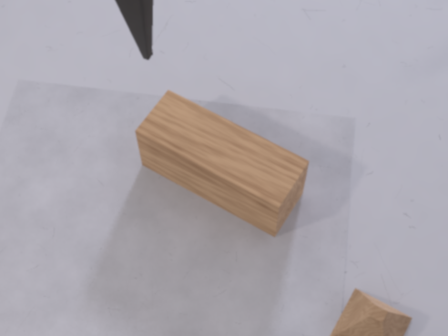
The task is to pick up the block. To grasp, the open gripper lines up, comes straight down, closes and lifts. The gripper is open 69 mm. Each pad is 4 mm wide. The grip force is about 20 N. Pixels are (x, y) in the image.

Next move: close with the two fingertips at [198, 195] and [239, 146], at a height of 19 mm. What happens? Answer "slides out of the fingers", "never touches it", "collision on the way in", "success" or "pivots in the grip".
success
